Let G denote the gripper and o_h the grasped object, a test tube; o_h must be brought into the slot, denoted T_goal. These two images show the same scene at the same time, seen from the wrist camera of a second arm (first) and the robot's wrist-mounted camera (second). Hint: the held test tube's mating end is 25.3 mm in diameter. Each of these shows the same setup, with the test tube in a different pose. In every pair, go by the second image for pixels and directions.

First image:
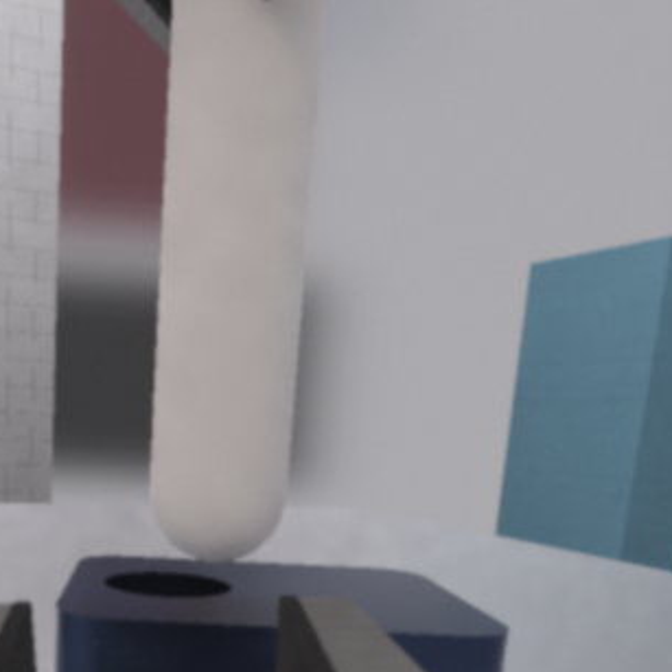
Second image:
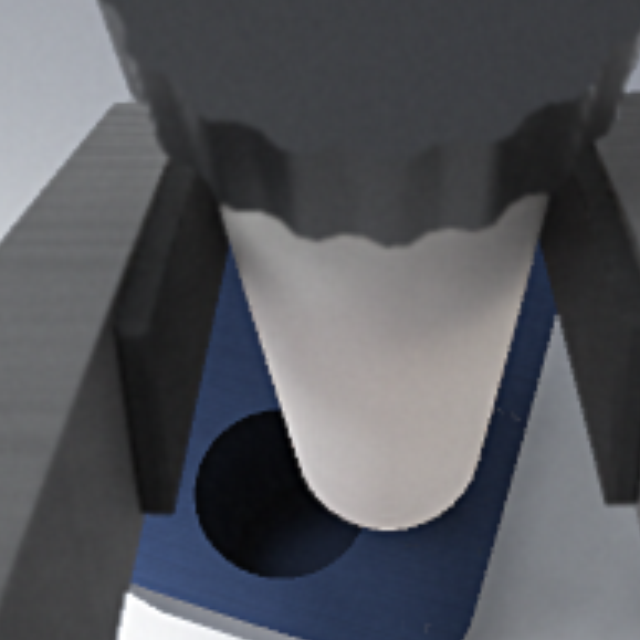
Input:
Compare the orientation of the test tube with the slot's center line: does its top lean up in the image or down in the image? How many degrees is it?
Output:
0.0°
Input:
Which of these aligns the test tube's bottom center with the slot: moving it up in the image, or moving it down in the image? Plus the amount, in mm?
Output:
Down, 3.6 mm
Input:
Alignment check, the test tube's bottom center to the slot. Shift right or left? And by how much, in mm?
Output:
Left, 16.3 mm
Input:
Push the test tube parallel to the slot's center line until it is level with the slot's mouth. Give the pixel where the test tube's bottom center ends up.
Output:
(388, 470)
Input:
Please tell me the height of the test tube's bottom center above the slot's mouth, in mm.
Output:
7.9 mm

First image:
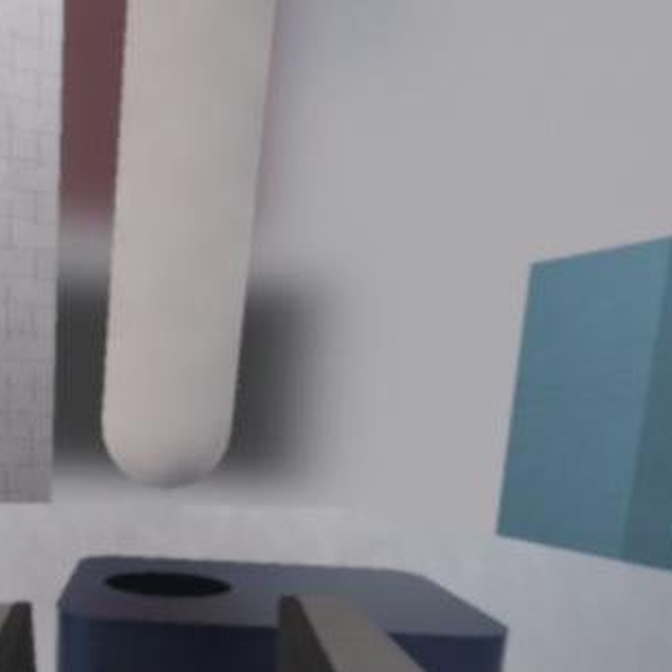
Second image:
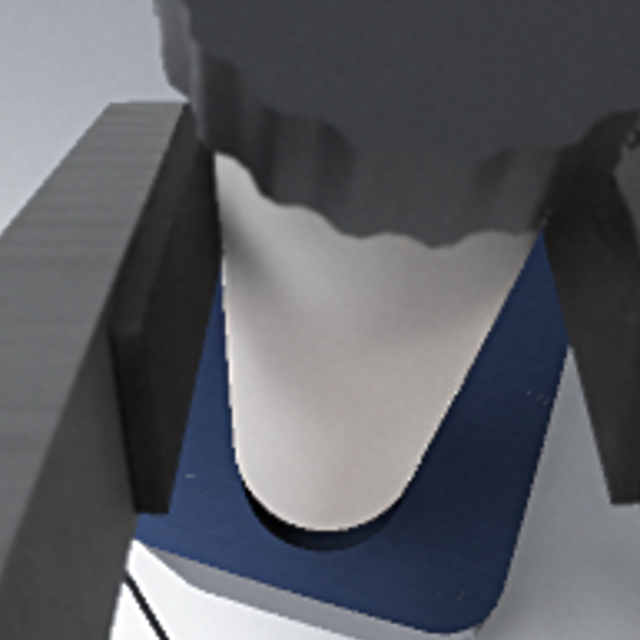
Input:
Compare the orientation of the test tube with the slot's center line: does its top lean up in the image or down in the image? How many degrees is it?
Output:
Up, 0.2°
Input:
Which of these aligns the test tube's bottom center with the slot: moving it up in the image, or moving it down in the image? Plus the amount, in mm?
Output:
Up, 2.6 mm
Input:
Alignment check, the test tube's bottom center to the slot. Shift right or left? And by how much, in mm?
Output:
Left, 0.8 mm
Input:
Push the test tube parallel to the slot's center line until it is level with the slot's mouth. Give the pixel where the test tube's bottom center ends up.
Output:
(328, 487)
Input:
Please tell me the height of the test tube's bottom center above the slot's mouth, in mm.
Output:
20.3 mm

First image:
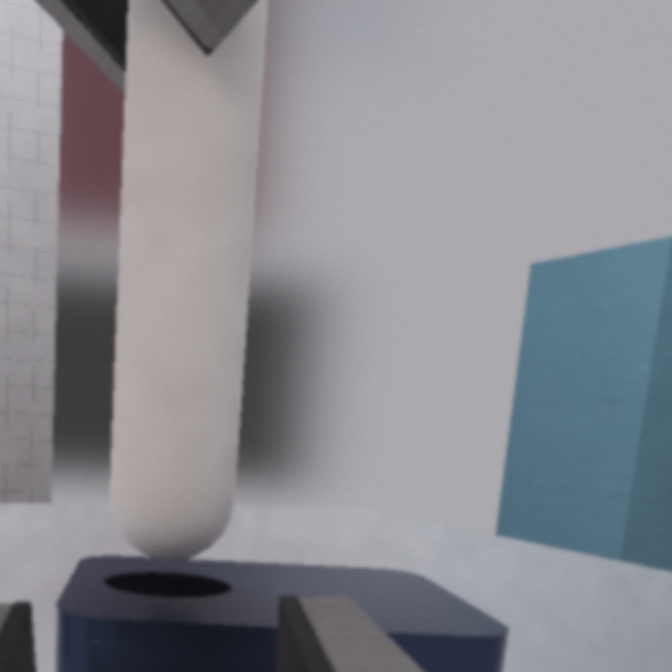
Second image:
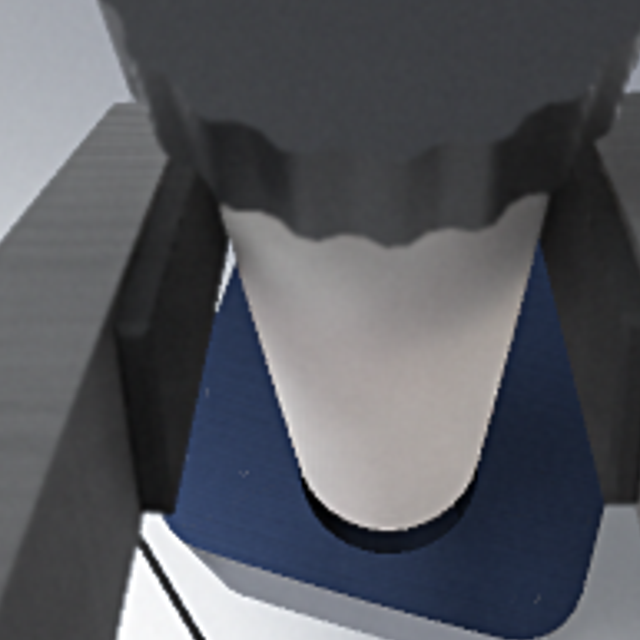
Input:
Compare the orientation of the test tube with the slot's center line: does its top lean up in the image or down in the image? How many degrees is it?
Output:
0.0°
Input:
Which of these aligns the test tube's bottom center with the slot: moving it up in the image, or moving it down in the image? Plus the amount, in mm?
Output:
0.0 mm
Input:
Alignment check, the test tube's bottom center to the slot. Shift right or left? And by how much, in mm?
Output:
0.0 mm
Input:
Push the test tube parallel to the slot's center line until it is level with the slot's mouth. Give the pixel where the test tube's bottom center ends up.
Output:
(388, 467)
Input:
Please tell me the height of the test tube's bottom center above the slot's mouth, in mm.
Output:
5.3 mm
